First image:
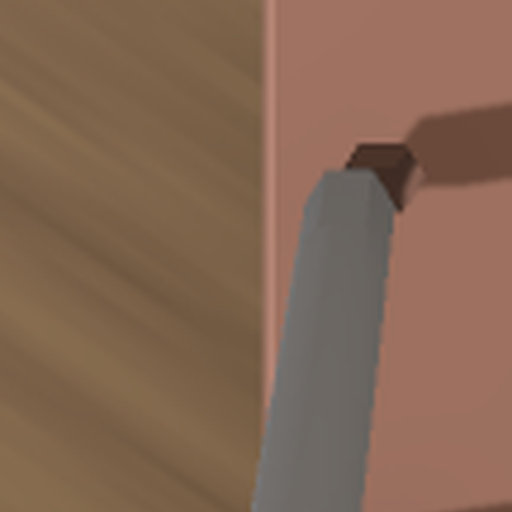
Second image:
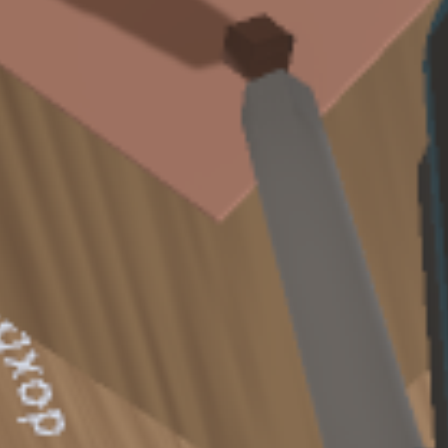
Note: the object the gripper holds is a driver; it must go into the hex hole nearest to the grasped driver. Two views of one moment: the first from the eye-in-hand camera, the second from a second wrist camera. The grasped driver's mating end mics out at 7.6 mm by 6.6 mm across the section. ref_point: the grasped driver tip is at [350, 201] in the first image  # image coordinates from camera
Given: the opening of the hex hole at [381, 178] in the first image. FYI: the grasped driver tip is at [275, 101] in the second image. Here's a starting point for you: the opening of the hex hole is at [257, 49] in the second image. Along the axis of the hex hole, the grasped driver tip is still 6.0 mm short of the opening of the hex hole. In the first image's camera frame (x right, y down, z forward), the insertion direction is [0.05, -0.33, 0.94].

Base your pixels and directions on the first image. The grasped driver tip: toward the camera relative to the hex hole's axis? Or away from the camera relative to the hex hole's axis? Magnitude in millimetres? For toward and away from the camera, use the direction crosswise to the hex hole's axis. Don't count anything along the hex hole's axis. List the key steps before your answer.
The first image: tip at [350, 201], hex hole at [381, 178]
The second image: tip at [275, 101], hex hole at [257, 49]
Let g be the gap along the axis, d the offset away from the first image's camera, and s the offset to the right in the first image
s ≈ -2.9 mm
In the first image it looks 1.4 mm out along the axis: 0.44 g + 0.9 d + 0.01 s = 1.4
In the second image it looks 4.9 mm out along the axis: 0.44 g - 0.8 d - 0.41 s = 4.9
Solving: g = 6.0 mm, d = -1.3 mm
Answer: 1.3 mm toward

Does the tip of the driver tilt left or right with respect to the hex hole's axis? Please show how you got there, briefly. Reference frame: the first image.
Tip at [350, 201]
30 mm back along its center line: [321, 410]
If it were straight, that would be at [377, 383]
The difference has a component of 60.0 px left
At about 13.55 px/mm, that's 60.0 / 13.55 = 4.4 mm
Its rear end leans asin(4.4 / 30) = 8° that way, so its tip points right
Answer: Right

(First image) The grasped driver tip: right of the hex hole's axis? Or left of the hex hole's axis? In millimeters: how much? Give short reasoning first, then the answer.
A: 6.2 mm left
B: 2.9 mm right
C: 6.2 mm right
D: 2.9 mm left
Tip at [350, 201], hex hole at [381, 178]
Gap along the axis ≈ 6.0 mm
Pushed straight in, it lands at [346, 170]
Its miss has a component of 33.7 px left
Scale that way ≈ 11.49 px/mm
Offset = 33.7 / 11.49 = 2.9 mm
Answer: D

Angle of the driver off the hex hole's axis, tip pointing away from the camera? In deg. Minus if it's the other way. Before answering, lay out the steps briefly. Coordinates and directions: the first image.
Tip at [350, 201]
30 mm back along its center line: [321, 410]
If it were straight, that would be at [377, 383]
The difference has a component of 20.9 px away from the camera
At about 11.98 px/mm, that's 20.9 / 11.98 = 1.7 mm
Its rear end leans asin(1.7 / 30) = 3° that way, so its tip points toward the camera
Answer: -3
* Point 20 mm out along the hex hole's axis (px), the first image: [400, 288]
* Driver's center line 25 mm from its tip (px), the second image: [314, 237]
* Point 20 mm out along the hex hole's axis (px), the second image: [252, 146]
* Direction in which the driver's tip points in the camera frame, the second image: [-0.17, -0.61, 0.78]
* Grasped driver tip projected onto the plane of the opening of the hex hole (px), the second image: [276, 73]
